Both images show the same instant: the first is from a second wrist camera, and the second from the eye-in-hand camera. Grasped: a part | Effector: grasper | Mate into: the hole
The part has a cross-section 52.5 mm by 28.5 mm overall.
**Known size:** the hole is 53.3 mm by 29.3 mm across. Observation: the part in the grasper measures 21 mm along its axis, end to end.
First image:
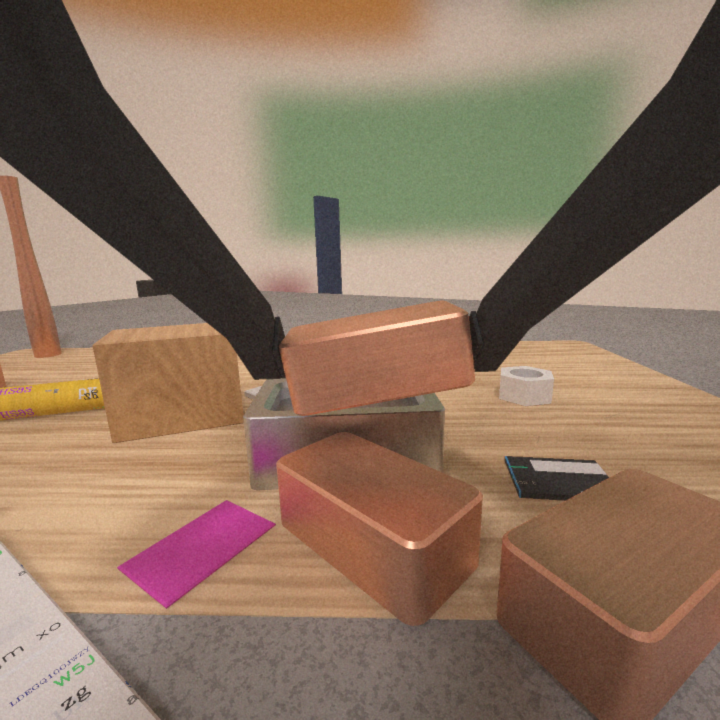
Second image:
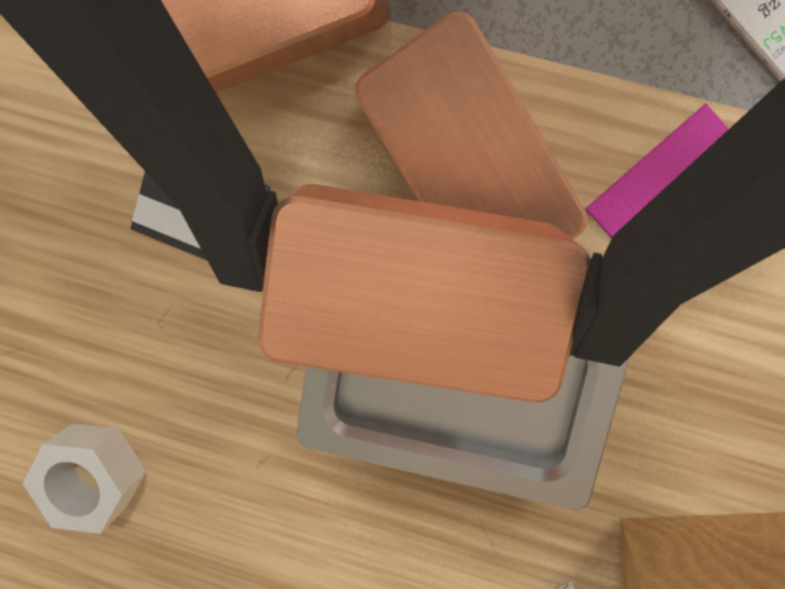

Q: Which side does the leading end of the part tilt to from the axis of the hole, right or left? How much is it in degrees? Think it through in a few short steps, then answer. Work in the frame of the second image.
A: Leading end at x=418, y=275
20 mm back along its center line: x=421, y=303
If it were straight, that would be at x=404, y=300
The difference has a component of 17.7 px right
At about 6.0 px/mm, that's 17.7 / 6.0 = 2.9 mm
Its rear end leans asin(2.9 / 20) = 8° that way, so its leading end points left
=> Left, 8°

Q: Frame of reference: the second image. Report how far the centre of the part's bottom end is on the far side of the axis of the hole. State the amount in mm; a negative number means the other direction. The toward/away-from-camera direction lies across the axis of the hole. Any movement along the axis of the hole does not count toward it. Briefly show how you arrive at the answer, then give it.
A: The second image: leading end at x=418, y=275, hole at x=455, y=391
The first image: leading end at x=381, y=386, hole at x=344, y=392
Let g be the gap along the axis, d the offset away from the second image's camera, and s the offset to the right in the second image
s ≈ -14.2 mm
In the second image it looks -20.7 mm out along the axis: 0.38 g + 0.92 d + 0.12 s = -20.7
In the first image it looks 1.4 mm out along the axis: 0.94 g + 0.33 d + 0.04 s = 1.4
Solving: g = 10.9 mm, d = -25.2 mm
=> -25.2
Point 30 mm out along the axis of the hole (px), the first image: x=341, y=313
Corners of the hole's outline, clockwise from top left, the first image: x=280, y=382, x=408, y=378, x=421, y=403, x=267, y=409
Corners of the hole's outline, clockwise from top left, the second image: x=347, y=303, x=593, y=354, x=561, y=477, x=328, y=424
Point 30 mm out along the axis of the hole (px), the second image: x=444, y=454
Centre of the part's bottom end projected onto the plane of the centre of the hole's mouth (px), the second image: x=424, y=264
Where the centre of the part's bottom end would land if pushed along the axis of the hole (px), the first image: x=381, y=418

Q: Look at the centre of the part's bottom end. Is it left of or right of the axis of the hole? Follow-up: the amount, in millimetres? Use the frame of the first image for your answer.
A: Right, 12.6 mm

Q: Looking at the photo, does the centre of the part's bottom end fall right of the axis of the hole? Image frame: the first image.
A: Yes
